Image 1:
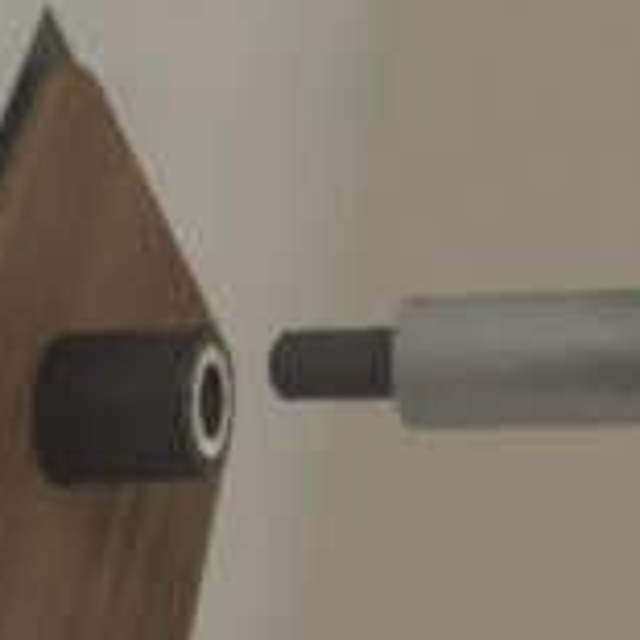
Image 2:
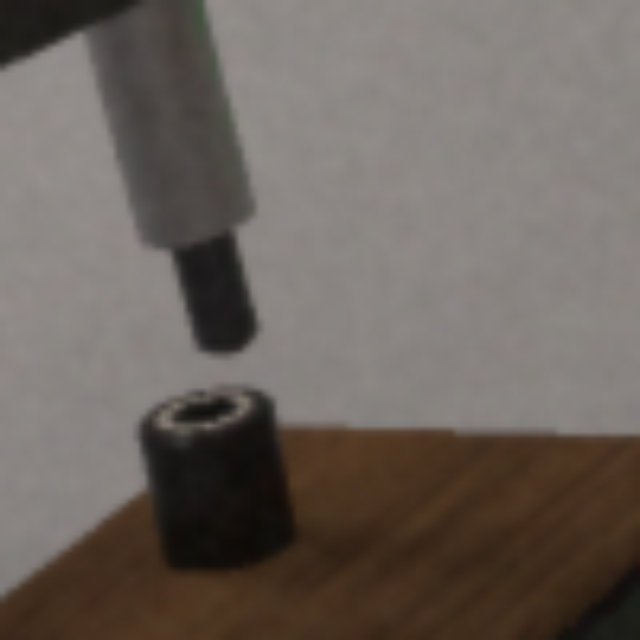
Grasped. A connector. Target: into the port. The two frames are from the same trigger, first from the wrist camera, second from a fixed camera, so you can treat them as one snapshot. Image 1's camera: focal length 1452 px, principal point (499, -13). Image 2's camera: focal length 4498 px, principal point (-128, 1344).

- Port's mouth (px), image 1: (211, 401)
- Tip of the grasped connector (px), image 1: (277, 365)
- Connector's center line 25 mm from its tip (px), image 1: (588, 357)
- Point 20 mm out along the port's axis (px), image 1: (466, 389)
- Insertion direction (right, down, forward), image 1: [-0.99, 0.08, 0.13]
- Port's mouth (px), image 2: (204, 412)
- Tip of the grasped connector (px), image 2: (230, 346)
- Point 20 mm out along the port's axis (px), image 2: (160, 180)
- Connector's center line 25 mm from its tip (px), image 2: (154, 59)
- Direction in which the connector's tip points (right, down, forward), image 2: [0.28, 0.81, 0.51]
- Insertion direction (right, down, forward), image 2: [0.22, 0.84, 0.50]
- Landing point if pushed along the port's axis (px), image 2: (239, 395)
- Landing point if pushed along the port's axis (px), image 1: (224, 368)
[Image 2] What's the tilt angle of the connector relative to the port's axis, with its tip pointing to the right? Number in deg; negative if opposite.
+4
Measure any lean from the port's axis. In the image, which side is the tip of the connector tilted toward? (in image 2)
Right
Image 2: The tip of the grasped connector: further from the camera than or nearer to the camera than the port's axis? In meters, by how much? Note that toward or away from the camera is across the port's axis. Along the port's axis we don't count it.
Further, 0.0023 m
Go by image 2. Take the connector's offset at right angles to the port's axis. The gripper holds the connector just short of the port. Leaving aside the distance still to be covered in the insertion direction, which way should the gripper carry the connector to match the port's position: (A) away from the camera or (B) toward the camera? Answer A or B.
B
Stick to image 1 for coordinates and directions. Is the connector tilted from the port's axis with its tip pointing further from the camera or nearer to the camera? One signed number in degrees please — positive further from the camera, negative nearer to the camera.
+4
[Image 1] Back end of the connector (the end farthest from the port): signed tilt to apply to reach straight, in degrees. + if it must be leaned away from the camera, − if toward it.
4°
